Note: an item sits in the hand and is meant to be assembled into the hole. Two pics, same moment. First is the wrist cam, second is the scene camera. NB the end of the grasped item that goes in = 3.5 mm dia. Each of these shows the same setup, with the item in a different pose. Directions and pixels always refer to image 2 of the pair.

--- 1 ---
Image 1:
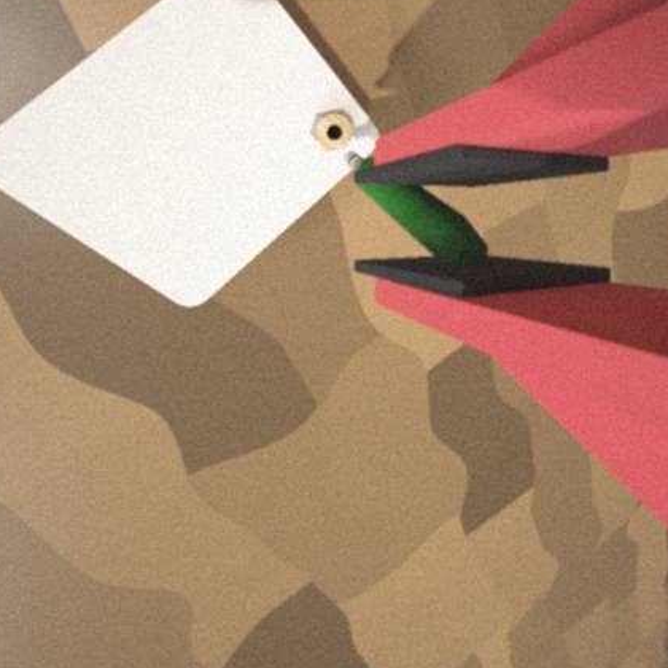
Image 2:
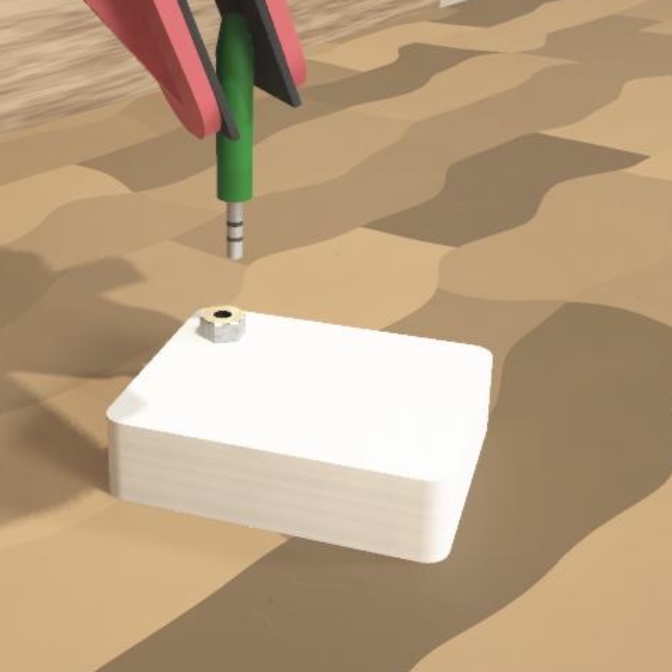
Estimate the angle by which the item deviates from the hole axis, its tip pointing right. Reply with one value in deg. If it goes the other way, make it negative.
0
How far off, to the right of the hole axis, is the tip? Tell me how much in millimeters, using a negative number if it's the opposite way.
2.7
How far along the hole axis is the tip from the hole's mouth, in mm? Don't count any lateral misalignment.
13.0 mm

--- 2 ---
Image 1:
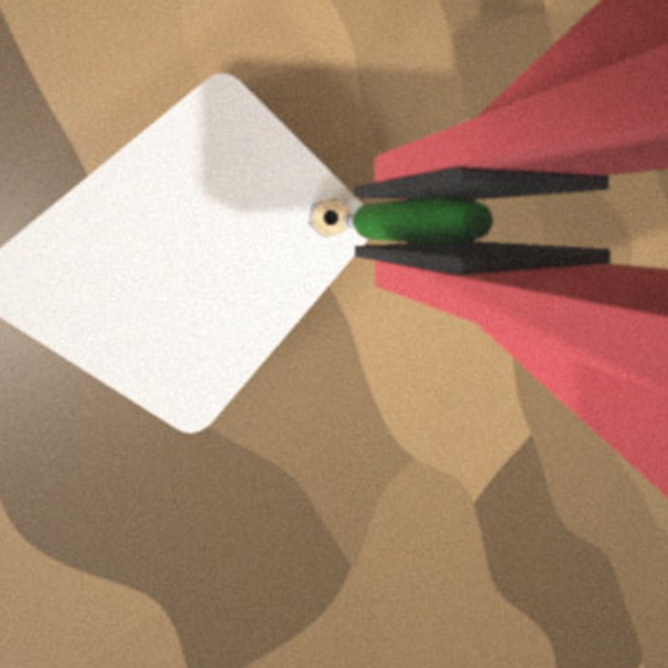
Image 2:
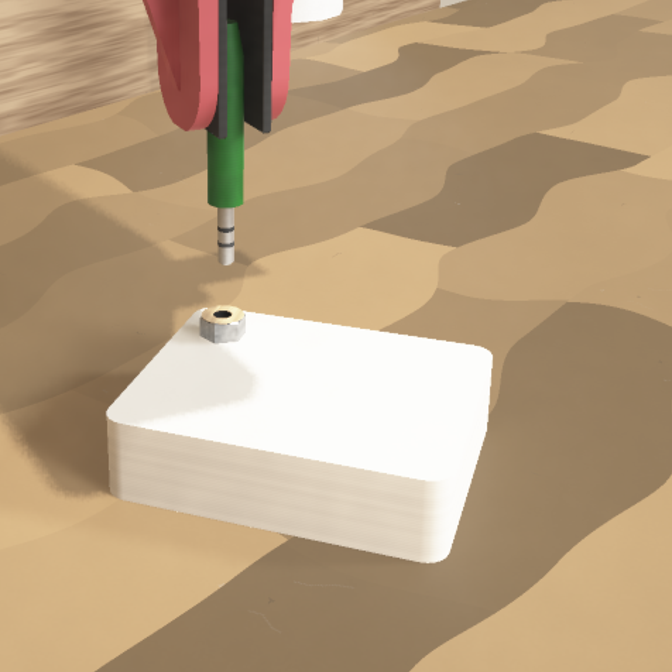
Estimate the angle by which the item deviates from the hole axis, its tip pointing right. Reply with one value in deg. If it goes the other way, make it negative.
0
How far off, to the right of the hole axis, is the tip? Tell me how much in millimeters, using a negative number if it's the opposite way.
0.8
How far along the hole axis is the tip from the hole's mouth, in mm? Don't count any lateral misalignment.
11.9 mm

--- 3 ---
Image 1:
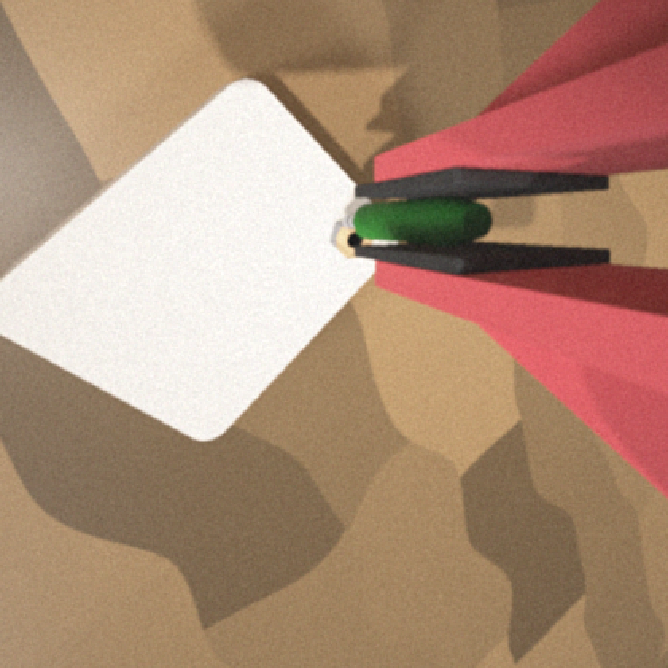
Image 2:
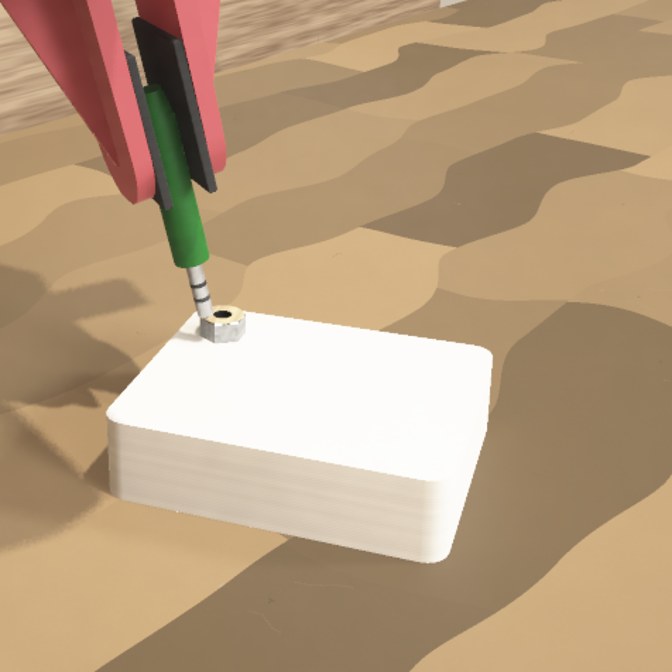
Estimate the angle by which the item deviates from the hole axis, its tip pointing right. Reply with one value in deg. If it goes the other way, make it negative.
12
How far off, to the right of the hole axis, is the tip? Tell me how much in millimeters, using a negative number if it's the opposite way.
-3.6
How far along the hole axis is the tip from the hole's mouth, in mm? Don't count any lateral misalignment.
2.0 mm

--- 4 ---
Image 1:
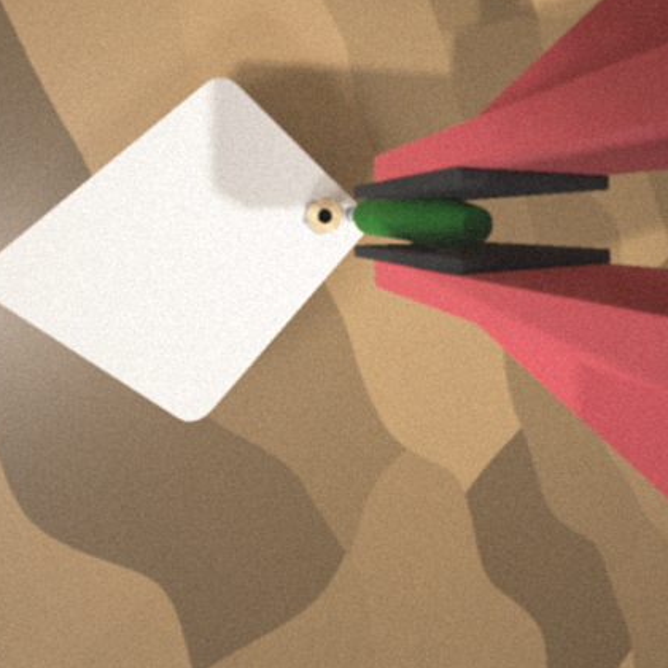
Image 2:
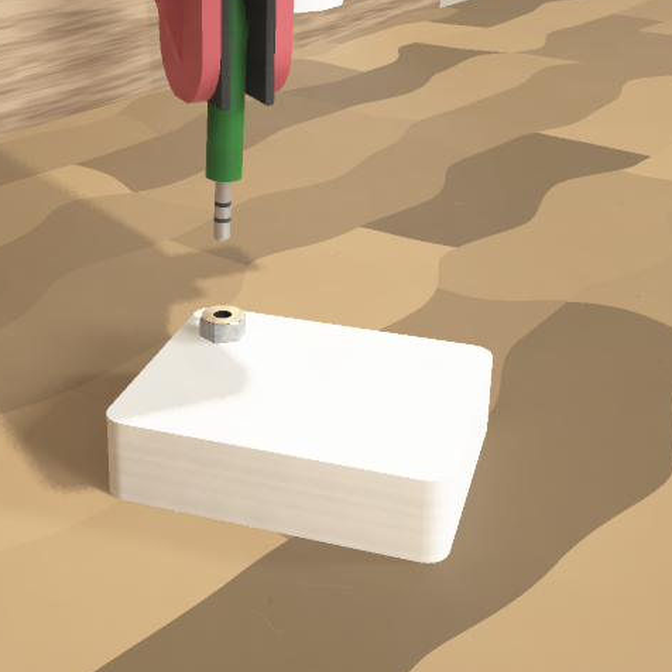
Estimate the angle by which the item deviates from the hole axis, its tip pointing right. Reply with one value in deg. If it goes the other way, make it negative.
-2
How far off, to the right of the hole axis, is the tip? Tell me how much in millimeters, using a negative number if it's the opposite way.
-0.2
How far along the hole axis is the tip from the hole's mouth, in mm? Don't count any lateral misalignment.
17.8 mm

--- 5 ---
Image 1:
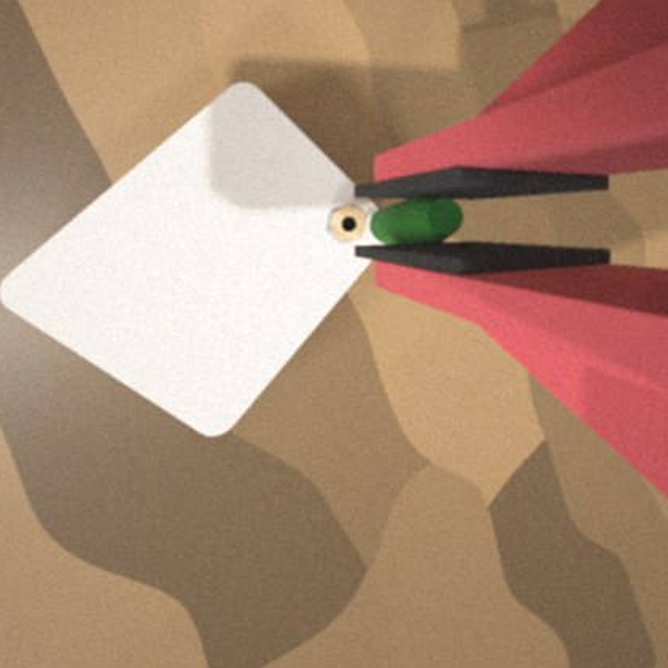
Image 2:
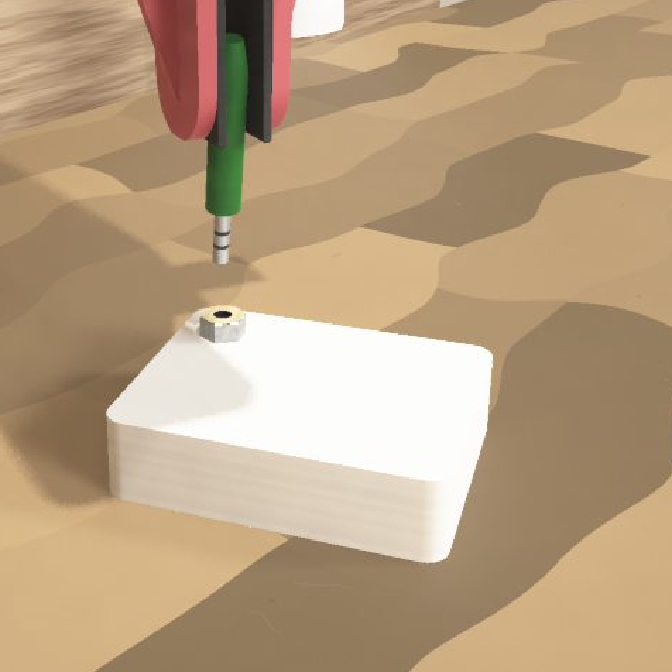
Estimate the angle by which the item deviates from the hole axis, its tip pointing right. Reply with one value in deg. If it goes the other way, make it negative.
-3
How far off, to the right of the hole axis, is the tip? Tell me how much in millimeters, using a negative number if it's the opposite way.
-0.5
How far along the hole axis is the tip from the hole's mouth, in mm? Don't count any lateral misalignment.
11.3 mm
